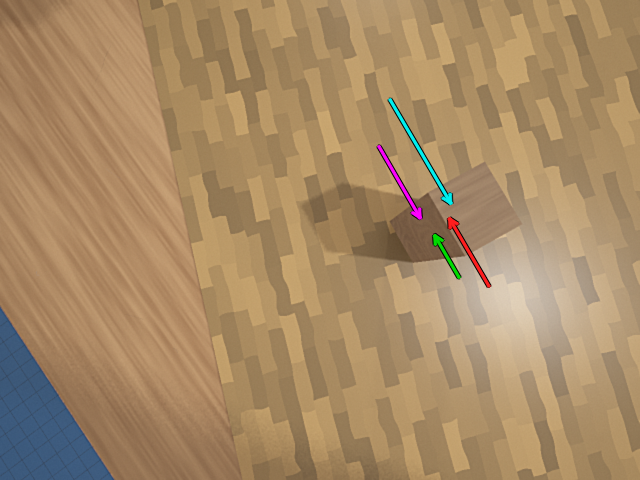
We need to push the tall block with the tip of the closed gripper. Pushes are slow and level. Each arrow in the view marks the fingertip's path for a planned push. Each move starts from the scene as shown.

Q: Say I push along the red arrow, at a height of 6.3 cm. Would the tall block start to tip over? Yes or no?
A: Yes

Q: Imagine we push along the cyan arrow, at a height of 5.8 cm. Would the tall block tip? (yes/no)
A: yes
